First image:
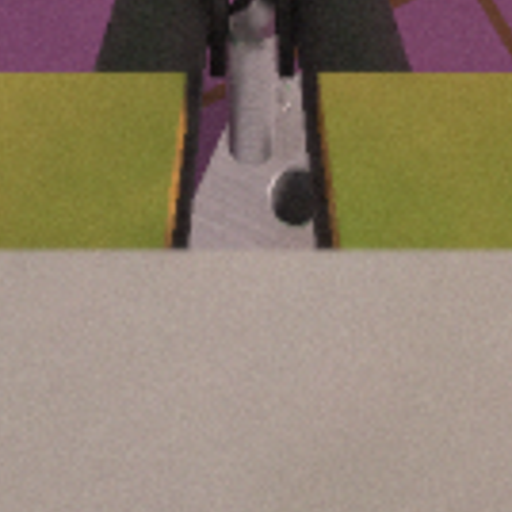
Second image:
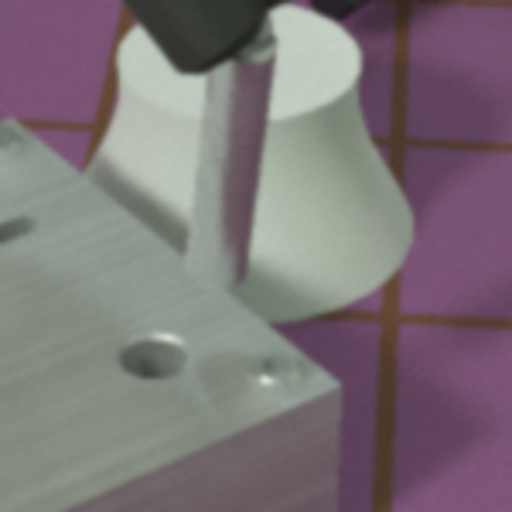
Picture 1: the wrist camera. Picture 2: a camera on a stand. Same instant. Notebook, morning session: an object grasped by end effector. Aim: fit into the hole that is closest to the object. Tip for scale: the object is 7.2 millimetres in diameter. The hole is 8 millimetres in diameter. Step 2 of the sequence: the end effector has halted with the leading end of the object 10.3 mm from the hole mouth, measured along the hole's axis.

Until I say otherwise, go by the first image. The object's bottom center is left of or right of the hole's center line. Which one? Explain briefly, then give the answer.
Bottom at (251, 144), hole at (295, 196)
Gap along the axis ≈ 10.3 mm
Pushed straight in, it lands at (259, 162)
Its miss has a component of 35.6 px left
Scale that way ≈ 6.33 px/mm
Offset = 35.6 / 6.33 = 5.6 mm
Final answer: left

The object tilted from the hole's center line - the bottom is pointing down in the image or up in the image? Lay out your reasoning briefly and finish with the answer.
Bottom at (251, 144)
30 mm back along its center line: (251, 46)
If it were straight, that would be at (224, 83)
The difference has a component of 37.2 px up in the image
At about 7.65 px/mm, that's 37.2 / 7.65 = 4.9 mm
Its top leans asin(4.9 / 30) = 9° that way, so its bottom points down in the image
Final answer: down

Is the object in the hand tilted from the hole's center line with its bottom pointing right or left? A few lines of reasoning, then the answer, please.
Bottom at (251, 144)
30 mm back along its center line: (251, 46)
If it were straight, that would be at (224, 83)
The difference has a component of 26.6 px right
At about 7.35 px/mm, that's 26.6 / 7.35 = 3.6 mm
Its top leans asin(3.6 / 30) = 7° that way, so its bottom points left
Final answer: left

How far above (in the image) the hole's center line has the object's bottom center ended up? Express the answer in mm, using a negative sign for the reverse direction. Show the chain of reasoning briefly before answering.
Bottom at (251, 144), hole at (295, 196)
Gap along the axis ≈ 10.3 mm
Pushed straight in, it lands at (259, 162)
Its miss has a component of 35.1 px up in the image
Scale that way ≈ 6.95 px/mm
Offset = 35.1 / 6.95 = 5.1 mm
Final answer: +5.1
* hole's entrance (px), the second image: (154, 356)
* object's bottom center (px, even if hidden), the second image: (215, 272)
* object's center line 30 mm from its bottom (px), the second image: (240, 79)
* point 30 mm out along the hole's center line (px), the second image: (152, 139)
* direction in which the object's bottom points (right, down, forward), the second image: [-0.10, 0.76, 0.64]
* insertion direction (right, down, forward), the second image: [-0.02, 0.87, 0.49]
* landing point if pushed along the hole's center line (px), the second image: (215, 343)

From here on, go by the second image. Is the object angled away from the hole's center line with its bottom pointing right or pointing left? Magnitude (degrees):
left, 5°

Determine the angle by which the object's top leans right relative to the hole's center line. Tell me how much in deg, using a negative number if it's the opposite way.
+5
